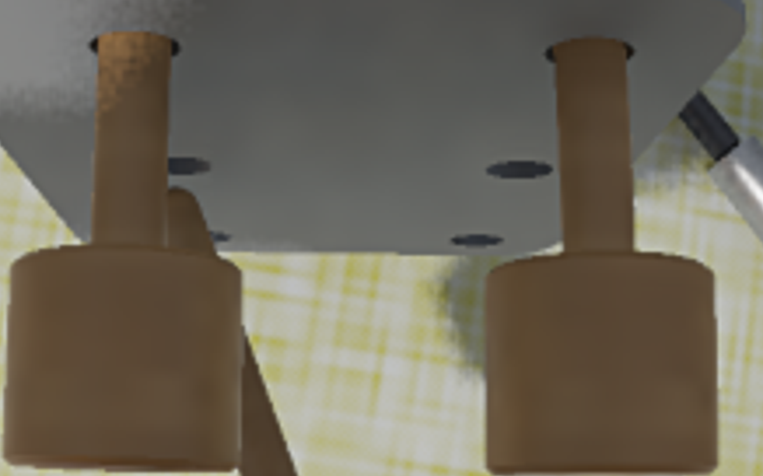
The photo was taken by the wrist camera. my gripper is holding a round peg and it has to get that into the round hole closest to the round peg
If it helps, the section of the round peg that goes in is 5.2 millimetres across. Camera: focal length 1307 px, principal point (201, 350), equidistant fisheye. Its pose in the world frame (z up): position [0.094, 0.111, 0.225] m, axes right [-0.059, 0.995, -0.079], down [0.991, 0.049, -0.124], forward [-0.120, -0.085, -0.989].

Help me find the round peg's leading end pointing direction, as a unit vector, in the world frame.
[-0.92, -0.39, 0.00]

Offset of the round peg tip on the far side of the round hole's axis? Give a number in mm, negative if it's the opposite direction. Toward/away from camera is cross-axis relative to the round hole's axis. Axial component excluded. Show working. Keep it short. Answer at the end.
Leading end at (165, 189), round hole at (178, 165)
Gap along the axis ≈ 1.6 mm
Pushed straight in, it lands at (165, 173)
Its miss has a component of 7.5 px away from the camera
Scale that way ≈ 2.7 px/mm
Offset = 7.5 / 2.7 = 2.8 mm
=> 2.8

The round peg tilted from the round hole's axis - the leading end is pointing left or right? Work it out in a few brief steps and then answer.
Leading end at (165, 189)
20 mm back along its center line: (235, 384)
If it were straight, that would be at (159, 396)
The difference has a component of 76.2 px right
At about 10.68 px/mm, that's 76.2 / 10.68 = 7.1 mm
Its back end leans asin(7.1 / 20) = 21° that way, so its leading end points left
=> left

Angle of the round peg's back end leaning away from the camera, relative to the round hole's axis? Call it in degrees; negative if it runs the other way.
-2

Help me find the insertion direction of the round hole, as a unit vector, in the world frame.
[-1.00, -0.04, 0.00]

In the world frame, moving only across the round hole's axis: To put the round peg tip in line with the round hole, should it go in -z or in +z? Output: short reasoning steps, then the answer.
Move right ≈ 1.2 mm, along [-0.04, 0.99, -0.11]
Move away from the camera ≈ -2.8 mm, along [0.00, -0.11, -0.99]
z: 1.2 × -0.11 + -2.8 × -0.99 = 2.6 mm
=> +z

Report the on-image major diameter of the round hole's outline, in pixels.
69

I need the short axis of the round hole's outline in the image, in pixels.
18

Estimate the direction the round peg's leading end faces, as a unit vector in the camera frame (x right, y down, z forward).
[-0.34, -0.93, 0.14]

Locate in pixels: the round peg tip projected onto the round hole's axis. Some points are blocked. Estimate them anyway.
(178, 182)
